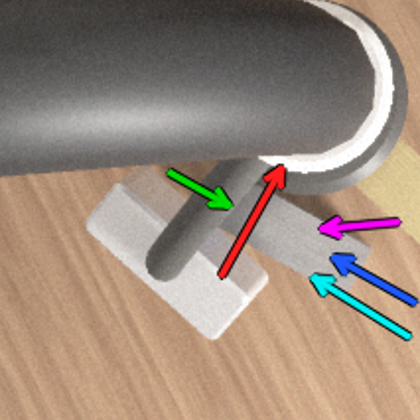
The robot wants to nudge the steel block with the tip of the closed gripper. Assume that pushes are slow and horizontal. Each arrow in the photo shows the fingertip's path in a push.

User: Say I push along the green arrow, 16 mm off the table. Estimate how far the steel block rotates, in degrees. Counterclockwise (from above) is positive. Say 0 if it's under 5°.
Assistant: 0
